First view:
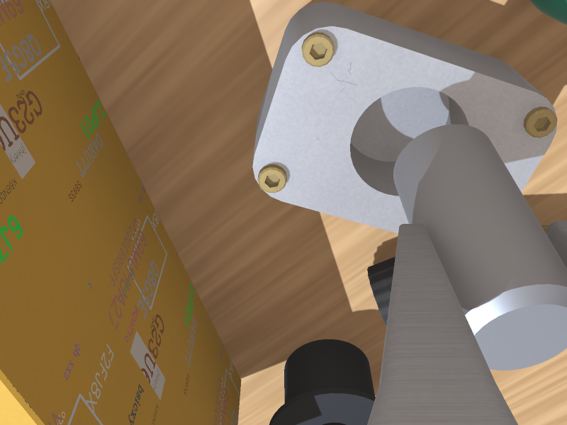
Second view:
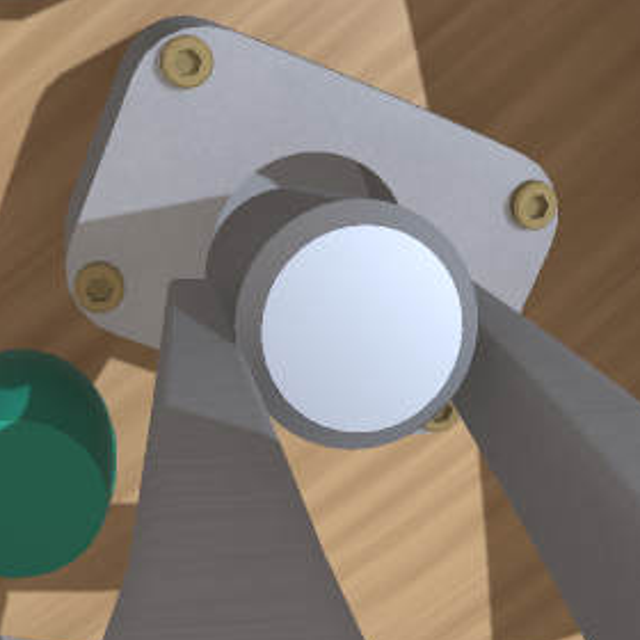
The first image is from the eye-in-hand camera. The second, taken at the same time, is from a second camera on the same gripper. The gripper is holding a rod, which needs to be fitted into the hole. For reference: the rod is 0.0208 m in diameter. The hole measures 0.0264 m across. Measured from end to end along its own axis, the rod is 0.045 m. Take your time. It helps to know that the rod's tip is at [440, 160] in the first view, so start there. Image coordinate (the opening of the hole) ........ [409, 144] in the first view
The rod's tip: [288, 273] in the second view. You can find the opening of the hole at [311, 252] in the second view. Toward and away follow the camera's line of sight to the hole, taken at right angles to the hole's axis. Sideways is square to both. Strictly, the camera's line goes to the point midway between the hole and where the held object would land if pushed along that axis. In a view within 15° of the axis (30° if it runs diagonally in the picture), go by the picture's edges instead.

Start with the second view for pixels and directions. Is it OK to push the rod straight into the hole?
Not yet. Tilt the rod's back end 4 degrees right and 11 degrees toward the bottom of the picture, pivoting on its tip. Move the rod 4.8 mm right. Then guide it straight in.
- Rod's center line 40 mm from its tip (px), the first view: [512, 314]
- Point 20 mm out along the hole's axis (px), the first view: [429, 188]
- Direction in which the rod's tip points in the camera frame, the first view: [-0.08, -0.67, 0.74]
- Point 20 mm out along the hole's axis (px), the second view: [349, 301]
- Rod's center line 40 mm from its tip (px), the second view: [352, 321]
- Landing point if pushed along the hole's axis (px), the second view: [275, 253]
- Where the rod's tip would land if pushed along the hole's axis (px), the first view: [431, 143]
